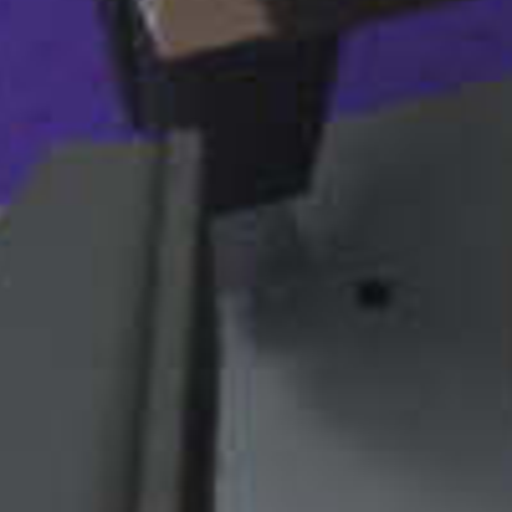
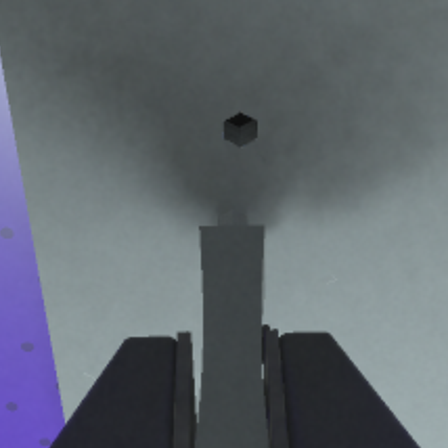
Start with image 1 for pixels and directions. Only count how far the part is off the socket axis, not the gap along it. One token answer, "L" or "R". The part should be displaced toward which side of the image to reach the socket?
R
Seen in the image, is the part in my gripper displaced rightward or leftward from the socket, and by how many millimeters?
Leftward, 10.5 mm
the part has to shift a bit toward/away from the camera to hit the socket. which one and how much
away, 1.9 mm
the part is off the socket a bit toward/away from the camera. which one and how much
toward, 1.9 mm
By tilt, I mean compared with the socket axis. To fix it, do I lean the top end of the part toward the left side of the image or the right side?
Right side
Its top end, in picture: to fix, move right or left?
right
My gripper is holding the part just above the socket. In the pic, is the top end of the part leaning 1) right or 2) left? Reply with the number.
2
